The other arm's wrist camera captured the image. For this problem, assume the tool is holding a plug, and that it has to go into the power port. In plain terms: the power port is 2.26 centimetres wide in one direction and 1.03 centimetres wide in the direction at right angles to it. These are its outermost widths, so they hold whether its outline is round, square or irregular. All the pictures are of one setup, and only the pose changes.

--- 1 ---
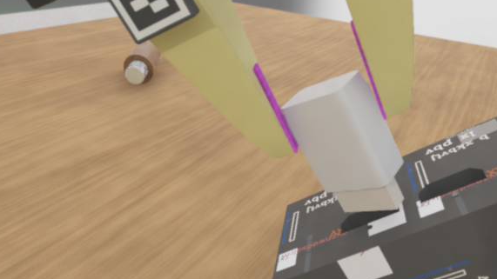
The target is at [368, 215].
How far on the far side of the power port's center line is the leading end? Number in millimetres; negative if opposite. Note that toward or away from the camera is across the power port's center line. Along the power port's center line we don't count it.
-3.6
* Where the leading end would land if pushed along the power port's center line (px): [381, 214]

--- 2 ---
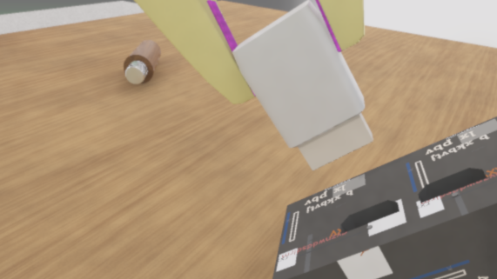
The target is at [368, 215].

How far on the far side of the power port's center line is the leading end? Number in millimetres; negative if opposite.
-0.4
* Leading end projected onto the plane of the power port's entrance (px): [374, 212]

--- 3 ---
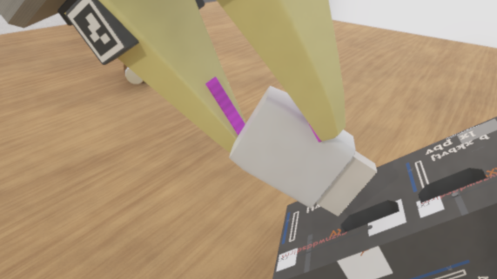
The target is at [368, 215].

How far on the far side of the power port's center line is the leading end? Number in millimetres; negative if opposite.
2.6
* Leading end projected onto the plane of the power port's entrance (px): [368, 211]

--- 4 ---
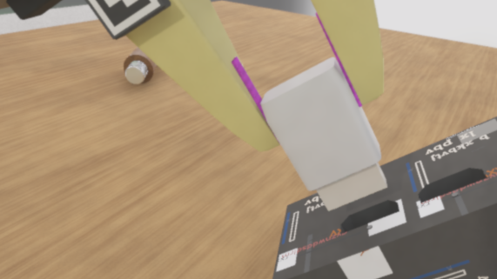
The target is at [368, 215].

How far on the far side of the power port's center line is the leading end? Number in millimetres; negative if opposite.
0.0
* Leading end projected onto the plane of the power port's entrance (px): [368, 215]

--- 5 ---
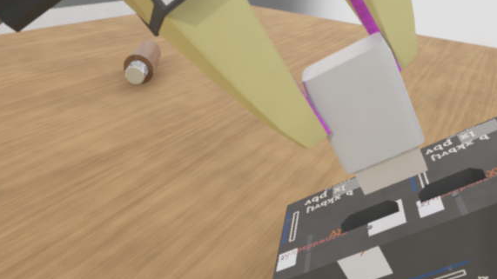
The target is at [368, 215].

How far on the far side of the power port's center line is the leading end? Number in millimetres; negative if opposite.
-2.7
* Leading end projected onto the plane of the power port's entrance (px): [406, 201]

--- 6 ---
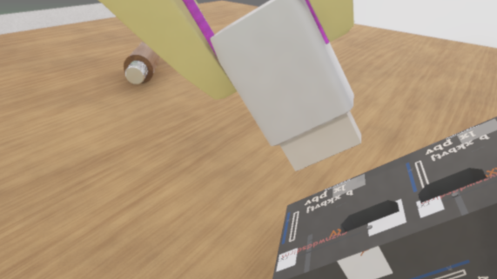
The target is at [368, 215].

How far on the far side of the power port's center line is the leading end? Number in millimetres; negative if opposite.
-9.7
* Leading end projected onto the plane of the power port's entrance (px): [371, 230]

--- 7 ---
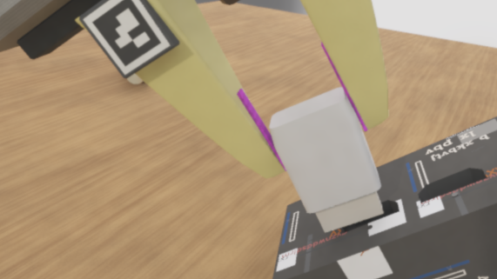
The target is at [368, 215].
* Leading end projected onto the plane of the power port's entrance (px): [355, 221]

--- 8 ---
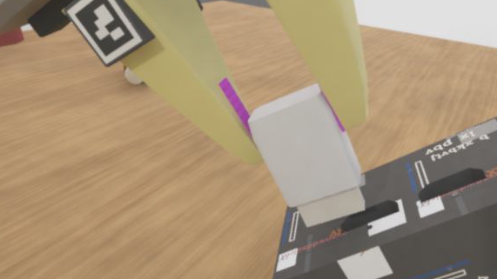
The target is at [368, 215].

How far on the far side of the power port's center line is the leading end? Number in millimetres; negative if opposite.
2.5
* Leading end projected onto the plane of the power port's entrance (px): [343, 224]
